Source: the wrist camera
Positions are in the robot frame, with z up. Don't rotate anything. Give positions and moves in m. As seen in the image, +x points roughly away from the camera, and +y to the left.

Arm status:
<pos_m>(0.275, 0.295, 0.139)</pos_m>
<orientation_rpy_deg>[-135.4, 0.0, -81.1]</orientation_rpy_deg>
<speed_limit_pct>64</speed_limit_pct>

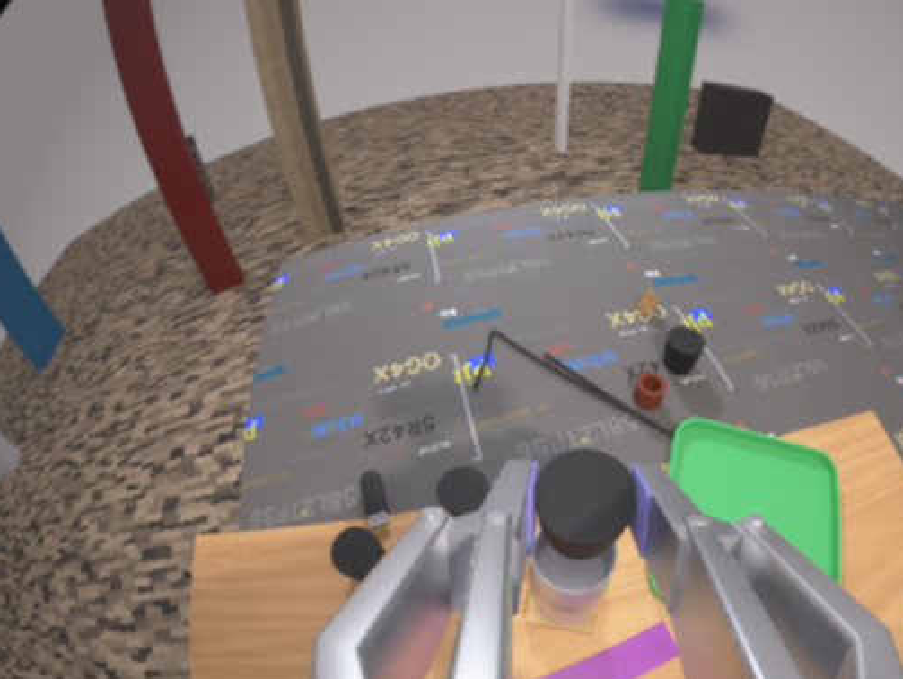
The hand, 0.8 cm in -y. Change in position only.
(0.000, -0.008, 0.000)

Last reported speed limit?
64%
